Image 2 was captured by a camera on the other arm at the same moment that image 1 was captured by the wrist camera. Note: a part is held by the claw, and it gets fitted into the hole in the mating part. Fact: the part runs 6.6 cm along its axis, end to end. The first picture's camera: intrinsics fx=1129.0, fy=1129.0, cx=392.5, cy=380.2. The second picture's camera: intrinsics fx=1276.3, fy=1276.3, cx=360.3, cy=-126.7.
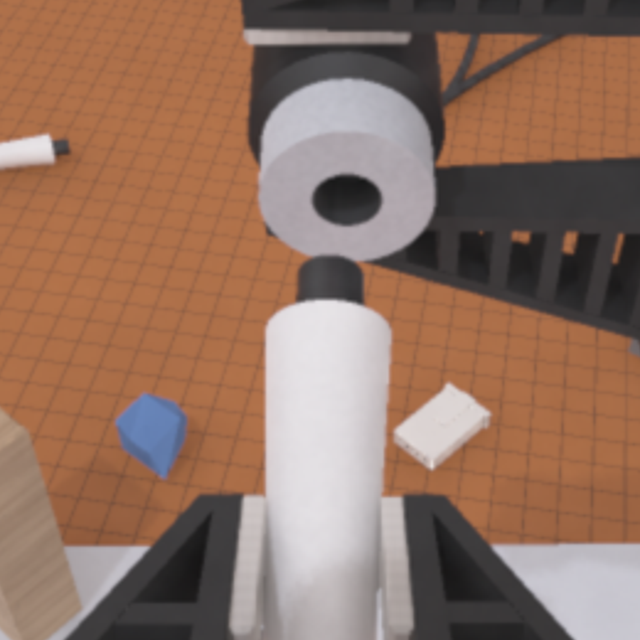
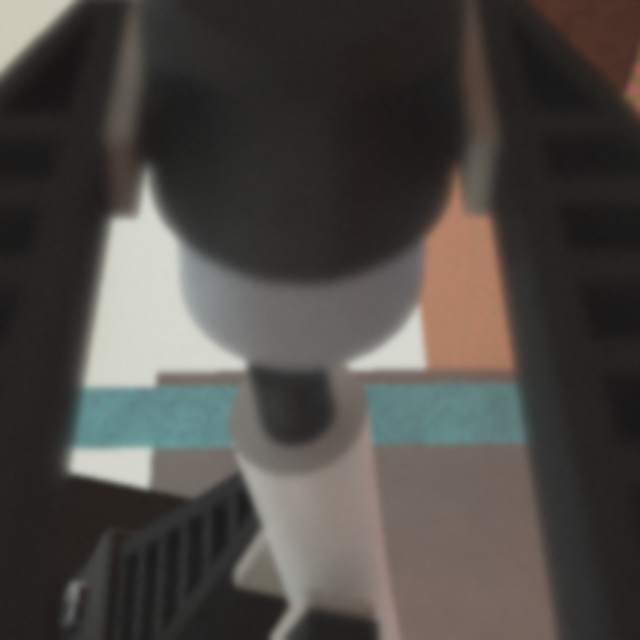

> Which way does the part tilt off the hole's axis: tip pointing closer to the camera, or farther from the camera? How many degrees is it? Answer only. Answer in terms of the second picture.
Closer, 1 degree

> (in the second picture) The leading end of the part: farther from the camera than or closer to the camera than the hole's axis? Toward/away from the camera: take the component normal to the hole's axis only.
Farther

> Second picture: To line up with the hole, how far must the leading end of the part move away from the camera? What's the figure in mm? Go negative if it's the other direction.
-1.5

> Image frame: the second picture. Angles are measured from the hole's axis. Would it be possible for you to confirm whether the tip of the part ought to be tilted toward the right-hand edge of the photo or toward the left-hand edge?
It ought to be tilted toward the right-hand edge.

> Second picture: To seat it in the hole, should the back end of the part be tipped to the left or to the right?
left

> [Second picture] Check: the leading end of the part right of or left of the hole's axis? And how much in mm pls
Left, 1.2 mm

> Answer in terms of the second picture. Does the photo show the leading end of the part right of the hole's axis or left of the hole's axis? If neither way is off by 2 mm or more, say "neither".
neither

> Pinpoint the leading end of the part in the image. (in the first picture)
(330, 273)

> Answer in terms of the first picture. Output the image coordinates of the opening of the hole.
(347, 200)

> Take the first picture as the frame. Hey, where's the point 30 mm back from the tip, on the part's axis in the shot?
(320, 614)

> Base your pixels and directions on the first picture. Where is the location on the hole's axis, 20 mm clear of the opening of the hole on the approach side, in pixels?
(348, 371)

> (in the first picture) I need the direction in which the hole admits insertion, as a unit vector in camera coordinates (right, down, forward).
[-0.03, -0.79, 0.61]

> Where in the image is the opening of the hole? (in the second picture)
(302, 269)

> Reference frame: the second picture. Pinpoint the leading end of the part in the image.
(284, 357)

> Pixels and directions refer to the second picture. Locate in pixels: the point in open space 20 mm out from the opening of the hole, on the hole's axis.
(301, 463)

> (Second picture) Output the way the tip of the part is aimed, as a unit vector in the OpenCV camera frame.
[-0.12, -0.85, -0.51]

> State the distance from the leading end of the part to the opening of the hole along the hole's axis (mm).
10.2 mm

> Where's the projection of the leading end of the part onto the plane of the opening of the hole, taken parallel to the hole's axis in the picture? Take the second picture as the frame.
(284, 253)

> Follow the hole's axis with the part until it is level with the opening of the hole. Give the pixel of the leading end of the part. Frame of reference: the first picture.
(331, 191)
